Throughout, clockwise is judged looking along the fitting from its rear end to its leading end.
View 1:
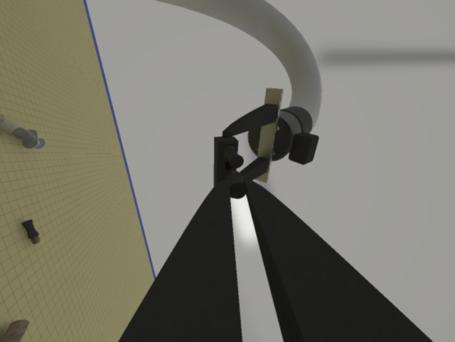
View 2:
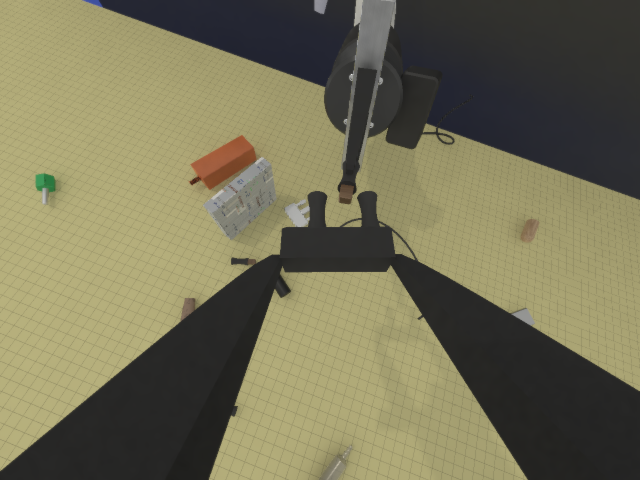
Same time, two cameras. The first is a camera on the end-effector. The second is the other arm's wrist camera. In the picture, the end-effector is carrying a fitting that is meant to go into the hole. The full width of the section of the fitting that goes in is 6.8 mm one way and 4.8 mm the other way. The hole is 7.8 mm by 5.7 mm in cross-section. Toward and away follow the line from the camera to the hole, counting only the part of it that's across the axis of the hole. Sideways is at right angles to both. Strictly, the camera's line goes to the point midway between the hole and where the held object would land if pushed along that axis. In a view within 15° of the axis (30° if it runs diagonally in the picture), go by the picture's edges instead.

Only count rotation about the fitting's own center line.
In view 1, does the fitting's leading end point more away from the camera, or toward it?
Away
